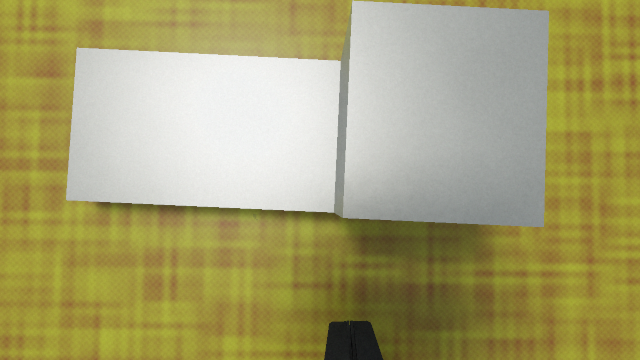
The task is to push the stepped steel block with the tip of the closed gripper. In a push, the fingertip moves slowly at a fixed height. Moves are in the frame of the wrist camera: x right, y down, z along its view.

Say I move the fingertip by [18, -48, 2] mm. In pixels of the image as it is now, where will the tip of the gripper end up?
[408, 164]

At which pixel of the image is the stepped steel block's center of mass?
[337, 133]

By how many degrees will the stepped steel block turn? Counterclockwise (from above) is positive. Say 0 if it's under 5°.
13

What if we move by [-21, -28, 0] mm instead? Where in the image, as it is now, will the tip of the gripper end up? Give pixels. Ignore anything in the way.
[280, 231]
